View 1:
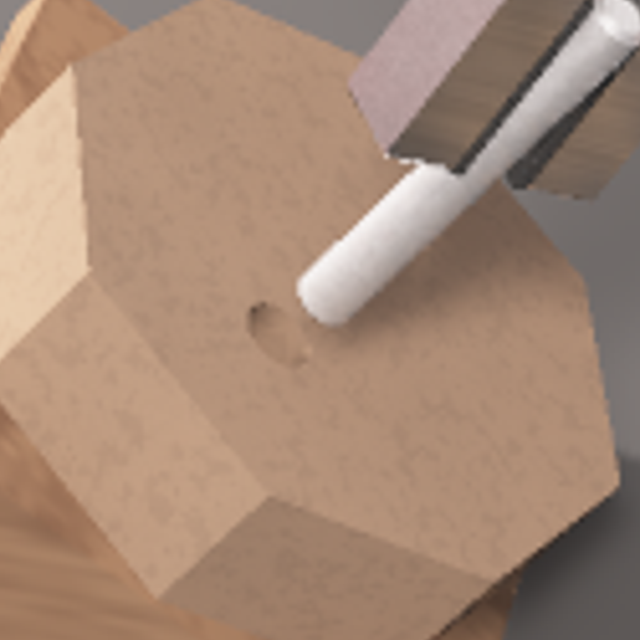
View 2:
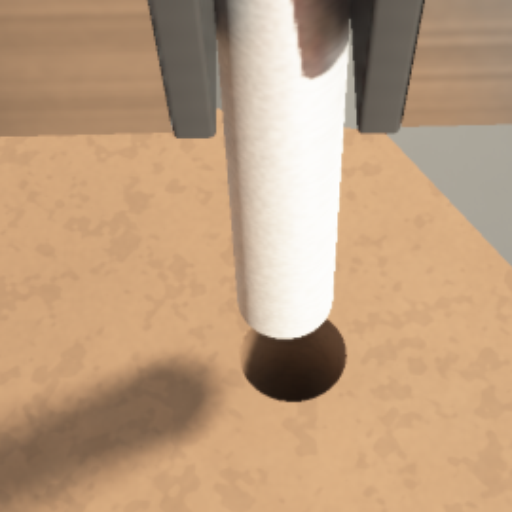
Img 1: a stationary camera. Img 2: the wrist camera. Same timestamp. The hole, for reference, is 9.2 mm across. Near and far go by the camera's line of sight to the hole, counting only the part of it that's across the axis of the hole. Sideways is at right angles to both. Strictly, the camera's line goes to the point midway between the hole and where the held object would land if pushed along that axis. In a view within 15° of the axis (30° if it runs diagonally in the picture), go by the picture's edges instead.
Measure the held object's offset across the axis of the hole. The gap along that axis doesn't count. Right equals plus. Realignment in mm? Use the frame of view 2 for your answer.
0.6 mm
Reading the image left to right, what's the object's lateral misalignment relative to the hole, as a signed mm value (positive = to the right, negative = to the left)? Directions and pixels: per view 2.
-0.6 mm
